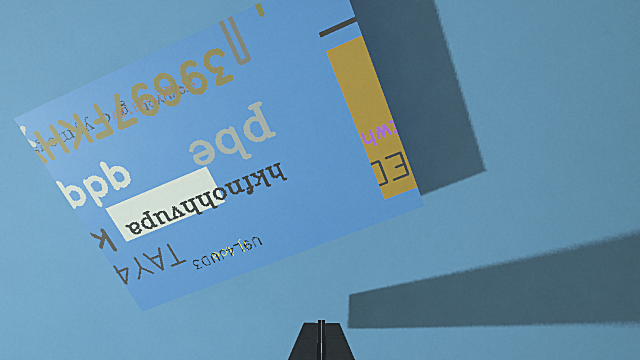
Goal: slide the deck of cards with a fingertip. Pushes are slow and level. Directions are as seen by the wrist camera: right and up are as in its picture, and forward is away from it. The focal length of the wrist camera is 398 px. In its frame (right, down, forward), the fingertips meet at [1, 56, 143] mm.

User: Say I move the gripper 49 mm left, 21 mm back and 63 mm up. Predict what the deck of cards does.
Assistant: It slides, and turns clockwise by about 40° (seen from above).
